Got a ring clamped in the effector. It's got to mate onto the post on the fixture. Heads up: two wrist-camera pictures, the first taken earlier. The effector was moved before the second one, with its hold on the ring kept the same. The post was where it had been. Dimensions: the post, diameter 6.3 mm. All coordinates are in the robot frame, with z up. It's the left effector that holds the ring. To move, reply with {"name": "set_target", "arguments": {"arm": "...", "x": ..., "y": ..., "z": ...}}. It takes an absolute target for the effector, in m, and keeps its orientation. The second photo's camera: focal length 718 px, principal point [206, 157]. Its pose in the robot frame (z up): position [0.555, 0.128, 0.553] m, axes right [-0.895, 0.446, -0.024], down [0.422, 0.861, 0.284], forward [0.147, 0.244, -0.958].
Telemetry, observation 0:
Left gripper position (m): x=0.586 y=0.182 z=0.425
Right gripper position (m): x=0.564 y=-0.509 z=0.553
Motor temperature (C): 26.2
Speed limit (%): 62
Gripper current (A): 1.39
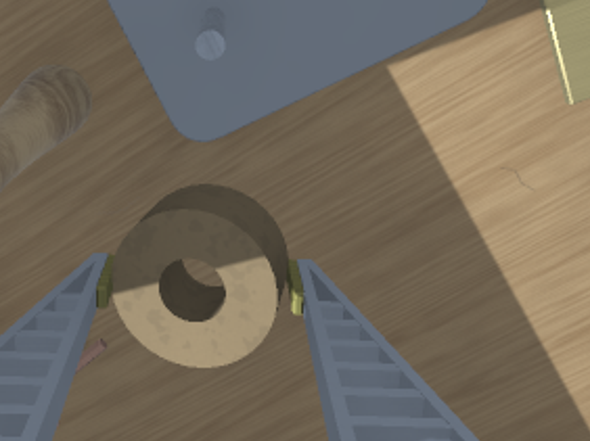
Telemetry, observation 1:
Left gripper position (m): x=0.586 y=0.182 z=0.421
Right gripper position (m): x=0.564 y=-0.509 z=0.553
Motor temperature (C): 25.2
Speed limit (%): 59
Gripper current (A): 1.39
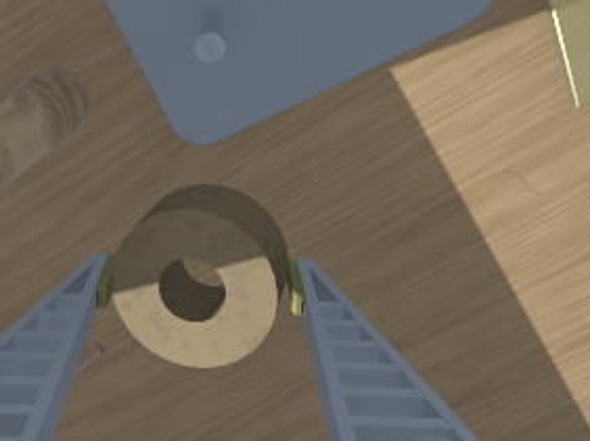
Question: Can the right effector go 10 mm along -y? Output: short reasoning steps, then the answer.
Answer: Now at x=0.564 y=-0.509 z=0.553
Move by x=0.000 y=-0.010 z=0.000
x: 0.564 + 0.000 = 0.564
y: -0.509 - 0.010 = -0.519
z: 0.553 + 0.000 = 0.553
Answer: {"name": "set_target", "arguments": {"arm": "right", "x": 0.564, "y": -0.519, "z": 0.553}}
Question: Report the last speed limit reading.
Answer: 59%
